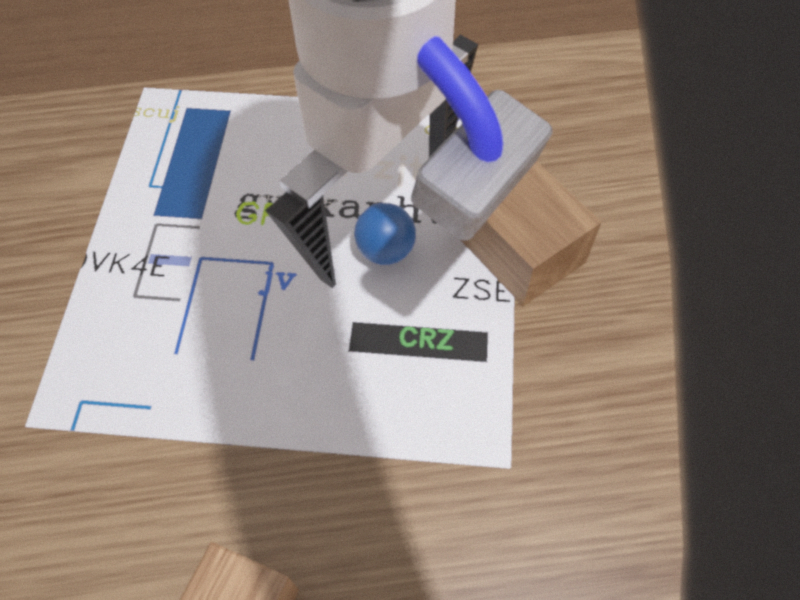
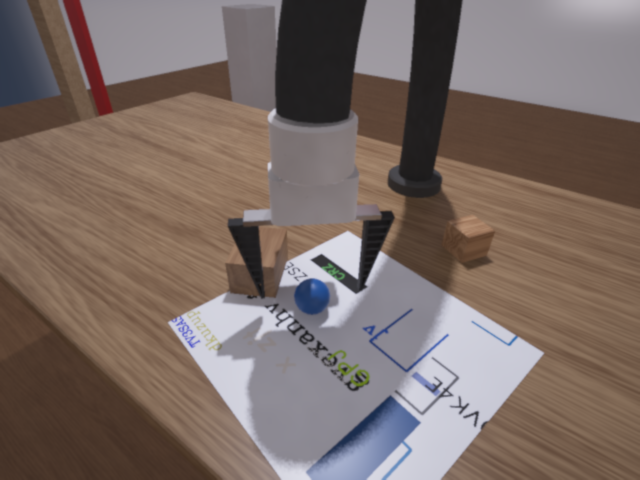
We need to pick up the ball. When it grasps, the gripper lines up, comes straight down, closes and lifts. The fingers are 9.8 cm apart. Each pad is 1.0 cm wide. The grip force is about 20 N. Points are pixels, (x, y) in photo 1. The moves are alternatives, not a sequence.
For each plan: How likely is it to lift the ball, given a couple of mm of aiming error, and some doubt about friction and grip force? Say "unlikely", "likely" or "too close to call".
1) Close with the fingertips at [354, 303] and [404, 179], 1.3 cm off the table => likely
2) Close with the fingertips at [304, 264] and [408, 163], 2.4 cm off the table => unlikely
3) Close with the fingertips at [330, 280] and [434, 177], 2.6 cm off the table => too close to call
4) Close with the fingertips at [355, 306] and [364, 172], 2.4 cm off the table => unlikely
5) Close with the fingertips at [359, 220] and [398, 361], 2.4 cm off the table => unlikely
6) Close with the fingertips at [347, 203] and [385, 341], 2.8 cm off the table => unlikely
